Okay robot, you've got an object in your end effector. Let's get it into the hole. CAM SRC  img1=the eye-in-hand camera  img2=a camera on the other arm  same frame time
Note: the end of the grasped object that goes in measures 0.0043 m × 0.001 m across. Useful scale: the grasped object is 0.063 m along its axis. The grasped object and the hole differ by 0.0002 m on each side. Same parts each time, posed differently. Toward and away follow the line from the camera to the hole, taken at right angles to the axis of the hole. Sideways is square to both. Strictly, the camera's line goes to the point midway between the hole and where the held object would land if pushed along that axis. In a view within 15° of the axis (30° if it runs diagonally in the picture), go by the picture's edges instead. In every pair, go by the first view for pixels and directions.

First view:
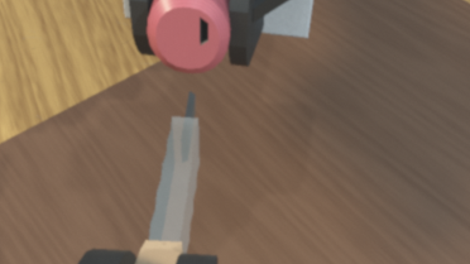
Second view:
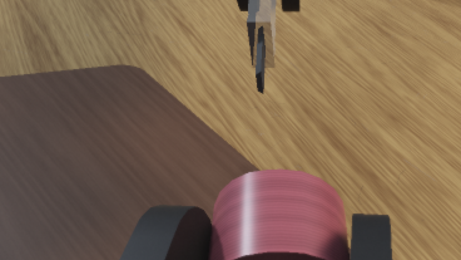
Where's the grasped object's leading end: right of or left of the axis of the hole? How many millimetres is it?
0.0 mm
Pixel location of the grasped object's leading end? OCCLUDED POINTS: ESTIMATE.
(192, 102)
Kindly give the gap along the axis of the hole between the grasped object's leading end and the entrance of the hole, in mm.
28.5 mm

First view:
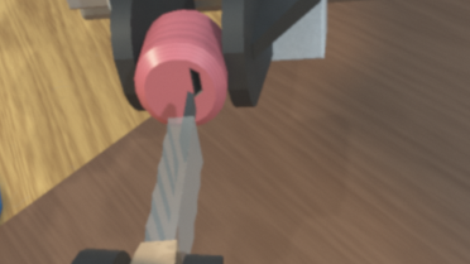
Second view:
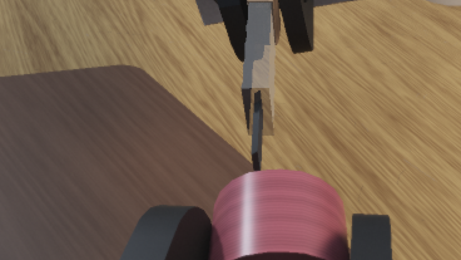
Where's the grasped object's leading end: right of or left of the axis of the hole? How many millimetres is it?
Left, 0.1 mm
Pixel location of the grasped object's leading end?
(192, 101)
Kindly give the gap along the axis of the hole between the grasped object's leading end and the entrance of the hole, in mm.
7.3 mm

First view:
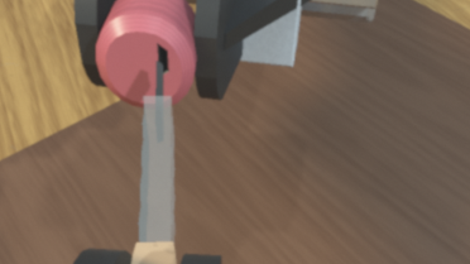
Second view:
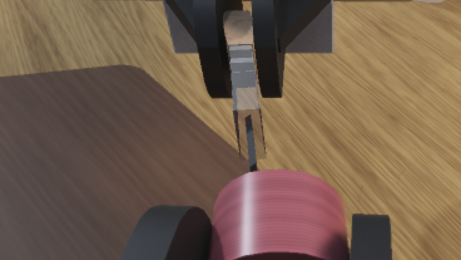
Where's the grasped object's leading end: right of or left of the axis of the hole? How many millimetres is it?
0.0 mm
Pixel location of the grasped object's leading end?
(160, 72)
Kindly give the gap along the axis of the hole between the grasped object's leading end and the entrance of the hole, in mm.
4.5 mm
